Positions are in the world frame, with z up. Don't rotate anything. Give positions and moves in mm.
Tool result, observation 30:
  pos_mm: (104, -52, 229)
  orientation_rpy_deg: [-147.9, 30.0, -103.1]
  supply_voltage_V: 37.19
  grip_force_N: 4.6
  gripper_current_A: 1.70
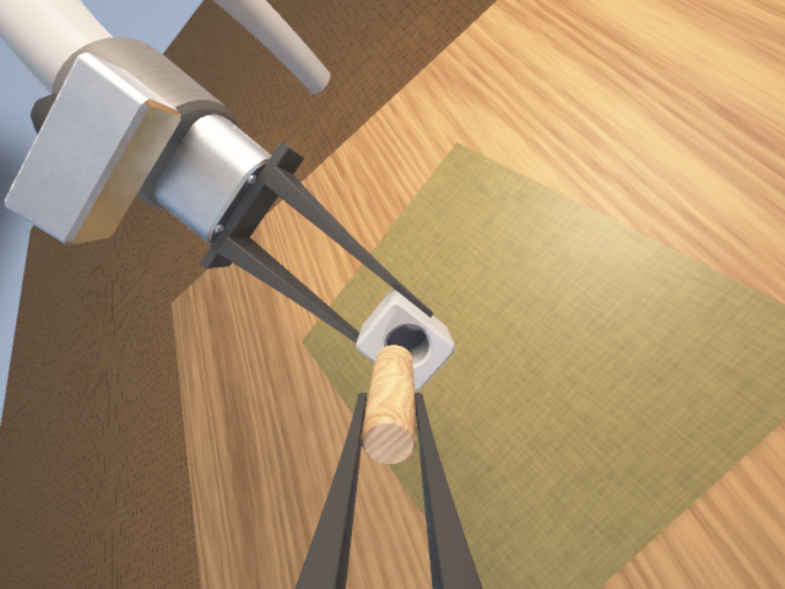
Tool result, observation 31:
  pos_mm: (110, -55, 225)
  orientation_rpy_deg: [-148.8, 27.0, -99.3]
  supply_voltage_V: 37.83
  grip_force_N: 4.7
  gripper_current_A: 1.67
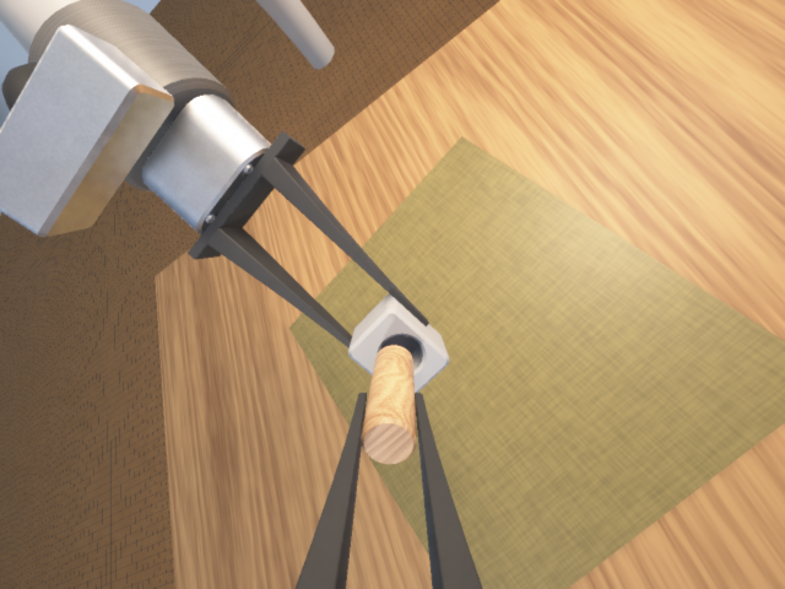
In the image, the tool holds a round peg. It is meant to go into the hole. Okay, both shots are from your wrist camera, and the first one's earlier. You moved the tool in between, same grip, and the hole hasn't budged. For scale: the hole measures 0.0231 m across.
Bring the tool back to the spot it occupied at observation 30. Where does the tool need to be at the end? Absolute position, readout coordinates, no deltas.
(104, -52, 229)
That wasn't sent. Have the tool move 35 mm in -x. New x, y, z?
(75, -55, 225)
